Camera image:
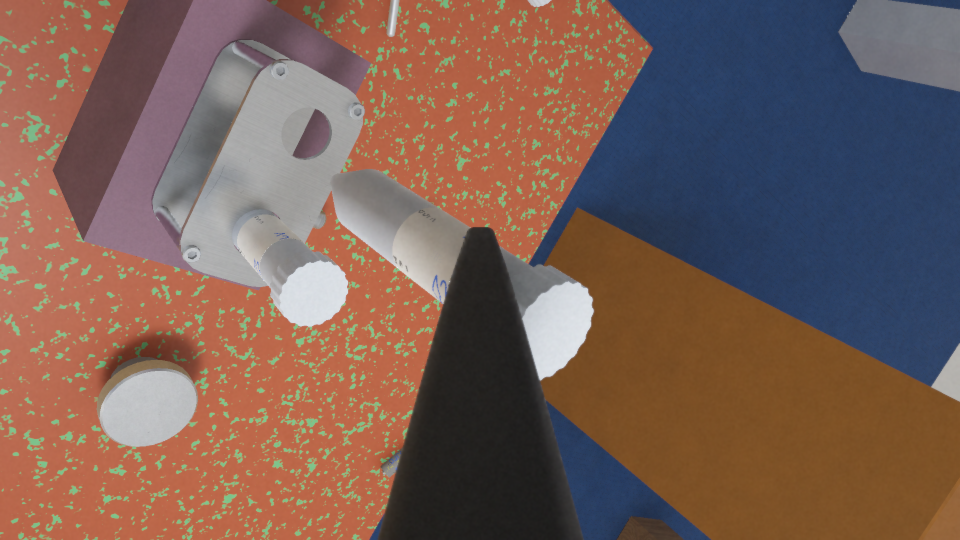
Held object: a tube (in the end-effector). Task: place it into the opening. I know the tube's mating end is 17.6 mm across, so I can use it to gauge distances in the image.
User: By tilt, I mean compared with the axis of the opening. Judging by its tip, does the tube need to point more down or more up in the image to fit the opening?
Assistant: down
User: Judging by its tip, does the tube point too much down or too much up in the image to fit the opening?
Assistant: up
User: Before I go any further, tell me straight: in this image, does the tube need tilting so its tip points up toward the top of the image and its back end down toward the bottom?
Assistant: No
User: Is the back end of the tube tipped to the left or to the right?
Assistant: right
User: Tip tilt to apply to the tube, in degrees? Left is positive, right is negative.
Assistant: -3°
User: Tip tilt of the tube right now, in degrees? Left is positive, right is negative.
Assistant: +3°
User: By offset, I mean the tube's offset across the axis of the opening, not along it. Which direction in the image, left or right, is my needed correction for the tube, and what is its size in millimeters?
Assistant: Right, 12.2 mm
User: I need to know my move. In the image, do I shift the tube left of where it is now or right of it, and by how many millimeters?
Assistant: Right of it, 12.2 mm
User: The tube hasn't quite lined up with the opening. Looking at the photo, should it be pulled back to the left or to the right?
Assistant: It should be pulled back to the right.
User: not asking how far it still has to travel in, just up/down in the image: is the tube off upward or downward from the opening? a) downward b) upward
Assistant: b
